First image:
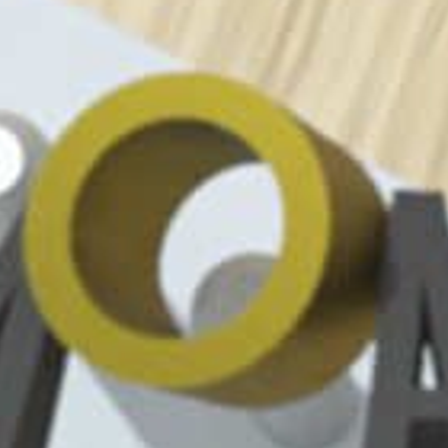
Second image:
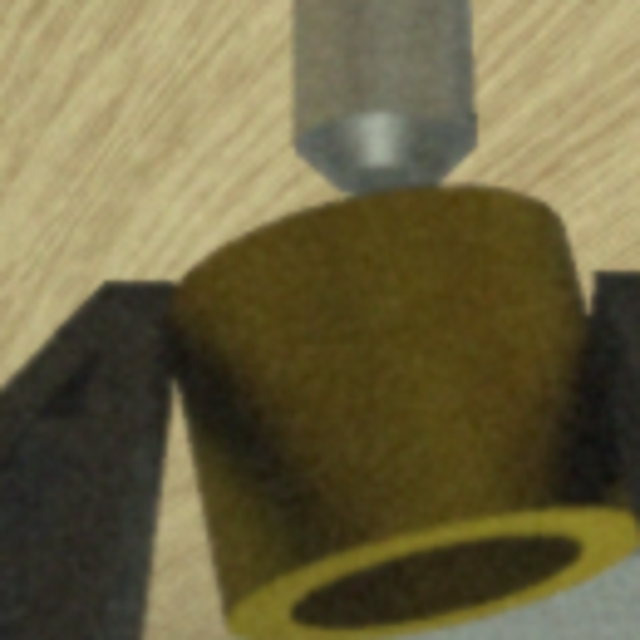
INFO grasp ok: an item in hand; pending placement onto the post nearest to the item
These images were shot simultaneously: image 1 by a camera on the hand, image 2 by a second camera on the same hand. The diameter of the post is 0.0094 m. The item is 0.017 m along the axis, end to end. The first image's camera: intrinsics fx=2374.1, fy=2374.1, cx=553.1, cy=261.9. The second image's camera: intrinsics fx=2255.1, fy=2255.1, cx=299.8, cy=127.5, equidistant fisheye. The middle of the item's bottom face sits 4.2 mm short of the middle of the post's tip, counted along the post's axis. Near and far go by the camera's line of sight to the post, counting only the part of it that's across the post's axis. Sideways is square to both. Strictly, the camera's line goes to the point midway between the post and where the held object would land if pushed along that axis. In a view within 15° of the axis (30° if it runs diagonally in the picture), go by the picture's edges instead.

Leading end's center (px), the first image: [258, 265]
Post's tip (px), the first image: [248, 306]
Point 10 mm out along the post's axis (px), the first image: [228, 273]
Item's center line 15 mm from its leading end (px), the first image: [183, 231]
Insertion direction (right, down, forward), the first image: [0.02, 0.25, 0.97]
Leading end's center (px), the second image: [364, 274]
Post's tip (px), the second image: [386, 182]
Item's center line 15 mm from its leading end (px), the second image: [430, 553]
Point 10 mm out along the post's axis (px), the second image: [391, 374]
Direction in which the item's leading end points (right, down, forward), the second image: [-0.20, -0.88, 0.43]
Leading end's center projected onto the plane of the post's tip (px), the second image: [362, 195]
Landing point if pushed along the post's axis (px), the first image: [265, 279]
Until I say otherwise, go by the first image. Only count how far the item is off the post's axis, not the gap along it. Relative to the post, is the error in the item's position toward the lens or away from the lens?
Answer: Away from the lens
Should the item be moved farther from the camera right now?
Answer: No
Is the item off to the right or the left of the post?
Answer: It's off to the right.
